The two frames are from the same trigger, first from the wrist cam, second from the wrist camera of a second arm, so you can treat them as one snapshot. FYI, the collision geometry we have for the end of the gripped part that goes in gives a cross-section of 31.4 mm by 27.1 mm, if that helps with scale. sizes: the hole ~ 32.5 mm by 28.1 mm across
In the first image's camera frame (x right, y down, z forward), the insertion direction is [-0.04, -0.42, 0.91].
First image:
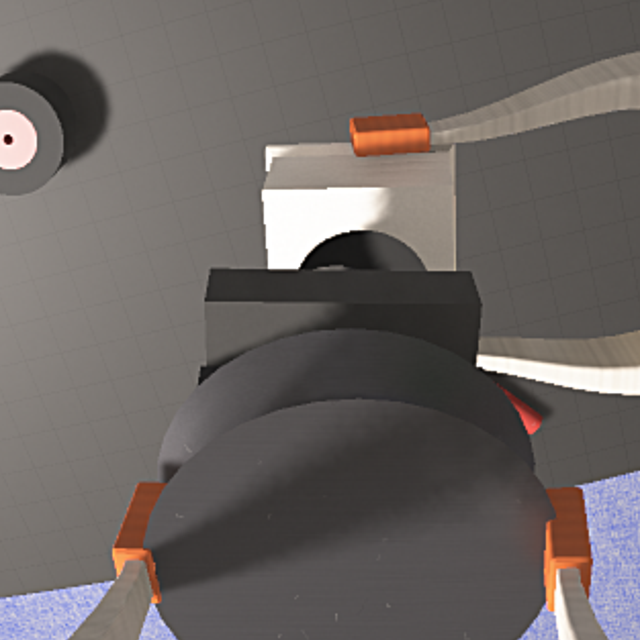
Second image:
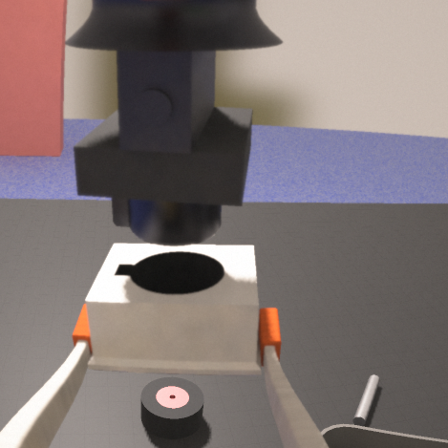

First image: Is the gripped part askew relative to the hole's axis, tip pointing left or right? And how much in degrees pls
left, 4°

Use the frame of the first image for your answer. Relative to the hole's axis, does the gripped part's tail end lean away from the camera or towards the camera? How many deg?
towards, 2°

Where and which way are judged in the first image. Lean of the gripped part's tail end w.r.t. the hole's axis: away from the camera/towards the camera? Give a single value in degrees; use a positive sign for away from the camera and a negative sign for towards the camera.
-2

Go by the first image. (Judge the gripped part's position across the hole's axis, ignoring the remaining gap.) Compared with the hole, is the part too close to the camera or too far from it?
Too far

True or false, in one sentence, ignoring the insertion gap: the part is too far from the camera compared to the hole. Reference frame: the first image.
True, it is too far from the camera.

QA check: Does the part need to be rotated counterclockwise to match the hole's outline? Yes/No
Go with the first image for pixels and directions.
Yes

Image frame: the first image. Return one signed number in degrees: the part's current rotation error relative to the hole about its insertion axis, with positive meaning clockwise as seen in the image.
5

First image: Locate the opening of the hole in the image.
(362, 292)

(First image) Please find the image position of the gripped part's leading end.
(335, 325)

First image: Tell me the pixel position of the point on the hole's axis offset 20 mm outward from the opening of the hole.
(359, 341)

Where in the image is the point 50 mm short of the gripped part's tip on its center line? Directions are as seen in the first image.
(346, 475)

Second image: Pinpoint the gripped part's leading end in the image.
(175, 225)

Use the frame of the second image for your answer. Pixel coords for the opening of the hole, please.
(177, 271)

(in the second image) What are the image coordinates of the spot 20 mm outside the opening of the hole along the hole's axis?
(175, 207)

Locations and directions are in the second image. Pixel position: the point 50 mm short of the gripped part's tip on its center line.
(174, 53)

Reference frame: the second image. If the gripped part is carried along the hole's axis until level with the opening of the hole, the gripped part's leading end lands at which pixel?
(176, 263)

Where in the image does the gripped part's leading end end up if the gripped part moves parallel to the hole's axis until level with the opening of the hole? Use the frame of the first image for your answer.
(338, 296)
